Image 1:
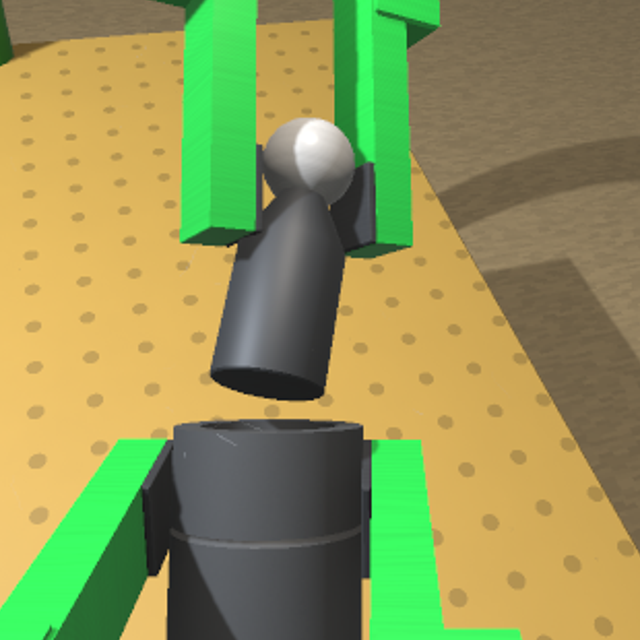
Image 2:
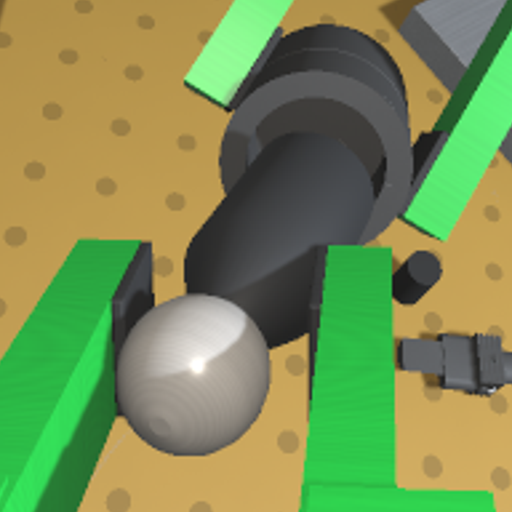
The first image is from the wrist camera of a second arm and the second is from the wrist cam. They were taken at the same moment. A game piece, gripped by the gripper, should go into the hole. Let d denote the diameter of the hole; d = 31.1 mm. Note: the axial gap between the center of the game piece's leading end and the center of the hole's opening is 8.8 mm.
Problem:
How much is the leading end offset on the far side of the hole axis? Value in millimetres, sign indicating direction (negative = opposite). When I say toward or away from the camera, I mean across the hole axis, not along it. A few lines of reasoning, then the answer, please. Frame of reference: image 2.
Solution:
Image 2: leading end at [313, 188], hole at [315, 165]
Image 1: leading end at [266, 386], hole at [269, 425]
Let g be the gap along the axis, d the offset away from image 2's camera, and s the offset to the right in image 2
s ≈ 0.3 mm
In image 2 it looks 4.8 mm out along the axis: 0.34 g + 0.94 d = 4.8
In image 1 it looks 8.9 mm out along the axis: 1.0 g + 0.07 d - 0.02 s = 8.9
Solving: g = 8.8 mm, d = 1.9 mm
Final answer: 1.9

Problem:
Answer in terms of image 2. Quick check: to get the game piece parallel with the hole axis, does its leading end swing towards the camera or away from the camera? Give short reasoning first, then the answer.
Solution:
Leading end at [313, 188]
50 mm back along its center line: [219, 334]
If it were straight, that would be at [293, 297]
The difference has a component of 56.9 px away from the camera
At about 5.58 px/mm, that's 56.9 / 5.58 = 10.2 mm
Its back end leans asin(10.2 / 50) = 12° that way, so its leading end points towards the camera
Final answer: away

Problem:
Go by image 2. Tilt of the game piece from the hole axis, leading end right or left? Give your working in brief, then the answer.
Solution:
Leading end at [313, 188]
50 mm back along its center line: [219, 334]
If it were straight, that would be at [293, 297]
The difference has a component of 66.9 px left
At about 6.03 px/mm, that's 66.9 / 6.03 = 11.1 mm
Its back end leans asin(11.1 / 50) = 13° that way, so its leading end points right
Final answer: right
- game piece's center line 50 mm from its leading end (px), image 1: [302, 197]
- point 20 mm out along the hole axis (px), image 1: [271, 337]
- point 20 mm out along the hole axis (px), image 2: [309, 198]
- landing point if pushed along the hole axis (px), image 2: [315, 174]
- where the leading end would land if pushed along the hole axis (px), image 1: [266, 424]
